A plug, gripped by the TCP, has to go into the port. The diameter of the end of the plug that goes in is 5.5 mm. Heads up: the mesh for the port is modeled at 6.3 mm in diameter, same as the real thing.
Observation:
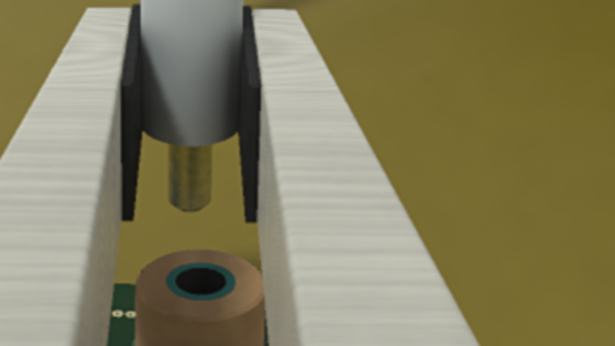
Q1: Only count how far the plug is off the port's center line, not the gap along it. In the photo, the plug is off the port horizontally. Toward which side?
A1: The left side
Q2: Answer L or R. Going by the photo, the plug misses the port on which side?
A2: L
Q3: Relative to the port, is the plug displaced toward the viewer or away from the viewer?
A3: Away from the viewer
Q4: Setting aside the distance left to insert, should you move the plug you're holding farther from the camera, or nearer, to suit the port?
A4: Nearer
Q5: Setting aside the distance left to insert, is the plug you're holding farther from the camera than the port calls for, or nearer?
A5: Farther
